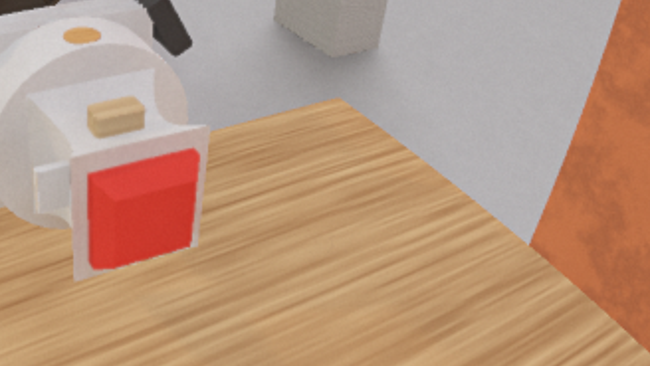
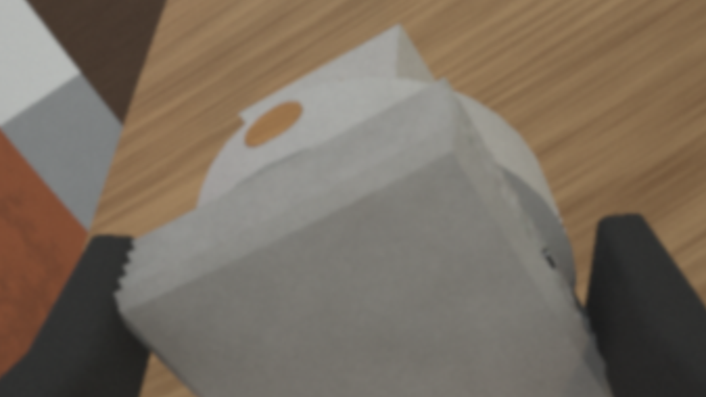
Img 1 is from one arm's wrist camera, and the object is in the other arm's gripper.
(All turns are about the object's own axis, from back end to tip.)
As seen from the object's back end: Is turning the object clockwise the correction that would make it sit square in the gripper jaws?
Yes
